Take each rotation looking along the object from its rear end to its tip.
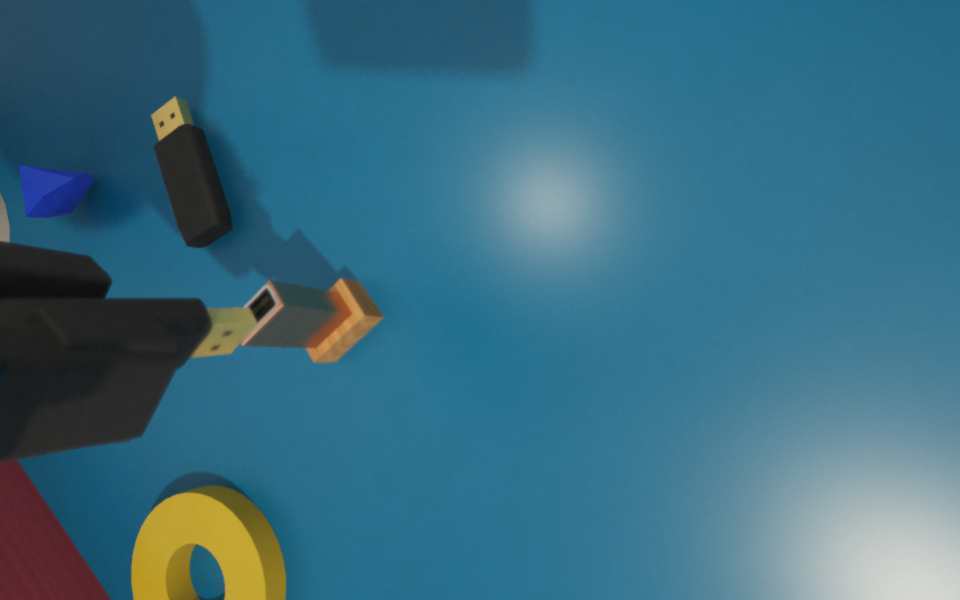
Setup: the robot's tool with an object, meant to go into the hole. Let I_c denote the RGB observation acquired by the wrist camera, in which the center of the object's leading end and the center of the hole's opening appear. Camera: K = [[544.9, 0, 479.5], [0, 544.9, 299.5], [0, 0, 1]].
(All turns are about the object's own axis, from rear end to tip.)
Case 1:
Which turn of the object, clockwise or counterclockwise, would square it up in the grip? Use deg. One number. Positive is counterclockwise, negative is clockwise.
+22
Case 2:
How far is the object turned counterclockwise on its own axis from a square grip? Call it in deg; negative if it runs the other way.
-22
